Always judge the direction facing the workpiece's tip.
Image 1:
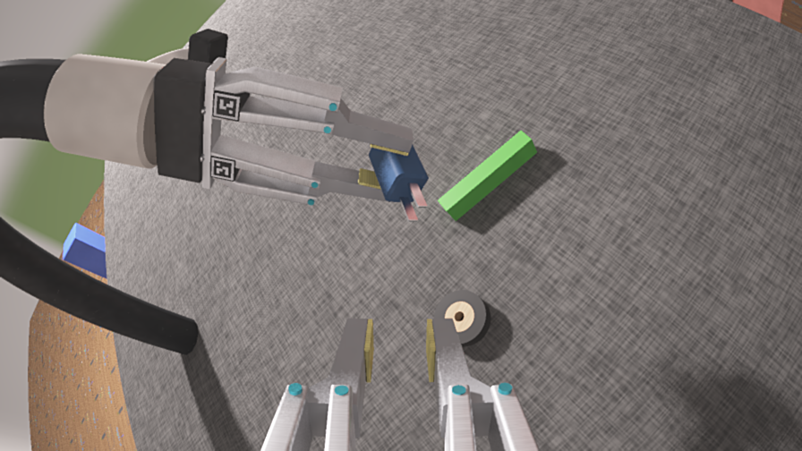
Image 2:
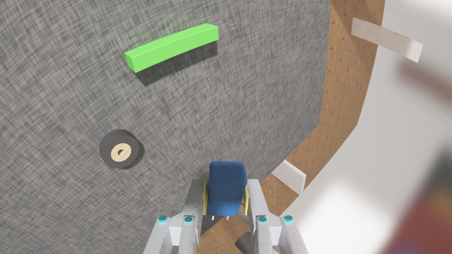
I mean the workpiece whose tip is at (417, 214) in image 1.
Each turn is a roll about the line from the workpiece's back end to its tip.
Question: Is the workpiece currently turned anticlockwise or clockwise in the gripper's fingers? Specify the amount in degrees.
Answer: 4° clockwise
